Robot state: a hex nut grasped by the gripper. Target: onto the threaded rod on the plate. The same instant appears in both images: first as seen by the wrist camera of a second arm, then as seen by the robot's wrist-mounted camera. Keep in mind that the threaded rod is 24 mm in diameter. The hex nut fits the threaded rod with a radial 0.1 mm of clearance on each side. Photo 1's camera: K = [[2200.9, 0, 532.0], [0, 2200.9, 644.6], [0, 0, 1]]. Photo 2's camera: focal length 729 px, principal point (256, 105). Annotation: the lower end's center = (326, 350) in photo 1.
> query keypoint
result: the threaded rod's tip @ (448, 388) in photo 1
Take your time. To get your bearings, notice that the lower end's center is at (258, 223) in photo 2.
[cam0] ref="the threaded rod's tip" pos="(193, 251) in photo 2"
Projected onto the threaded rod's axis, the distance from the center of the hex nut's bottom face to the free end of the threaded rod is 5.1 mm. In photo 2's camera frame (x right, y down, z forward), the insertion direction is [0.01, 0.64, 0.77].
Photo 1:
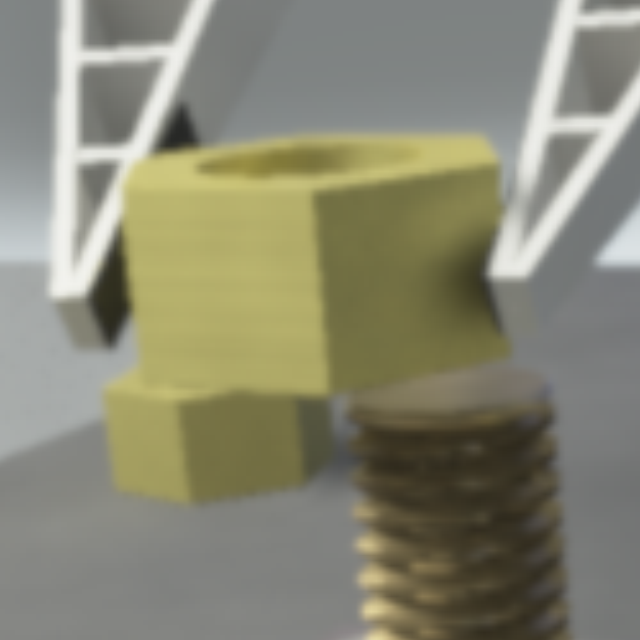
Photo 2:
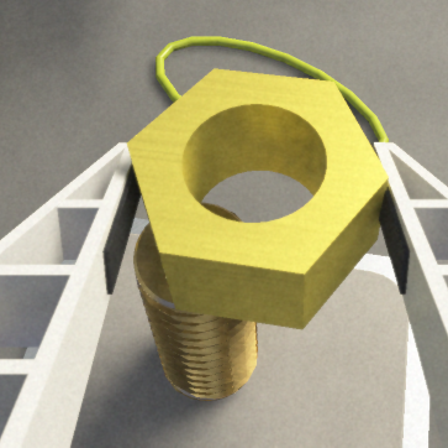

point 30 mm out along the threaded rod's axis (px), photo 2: (178, 159)
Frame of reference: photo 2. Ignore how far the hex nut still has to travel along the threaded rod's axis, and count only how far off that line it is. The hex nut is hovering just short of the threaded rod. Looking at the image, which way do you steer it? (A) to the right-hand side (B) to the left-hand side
B
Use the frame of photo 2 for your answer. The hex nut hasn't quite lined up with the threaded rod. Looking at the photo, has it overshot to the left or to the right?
It has overshot to the right.
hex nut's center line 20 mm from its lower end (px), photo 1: (310, 164)
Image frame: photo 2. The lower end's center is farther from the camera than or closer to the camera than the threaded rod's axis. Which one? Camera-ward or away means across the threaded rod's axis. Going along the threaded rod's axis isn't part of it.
farther
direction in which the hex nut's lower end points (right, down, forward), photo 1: [0.05, 0.94, 0.34]
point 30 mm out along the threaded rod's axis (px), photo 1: (423, 108)
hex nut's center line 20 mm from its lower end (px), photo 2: (254, 161)
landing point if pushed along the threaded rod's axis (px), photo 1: (331, 396)
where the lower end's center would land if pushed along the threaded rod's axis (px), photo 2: (258, 237)
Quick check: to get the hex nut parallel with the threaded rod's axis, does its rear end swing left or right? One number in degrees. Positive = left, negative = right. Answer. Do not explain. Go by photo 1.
1
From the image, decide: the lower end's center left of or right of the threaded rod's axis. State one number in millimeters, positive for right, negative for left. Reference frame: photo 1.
-12.8
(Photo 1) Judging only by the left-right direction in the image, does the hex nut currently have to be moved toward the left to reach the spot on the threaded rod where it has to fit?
No
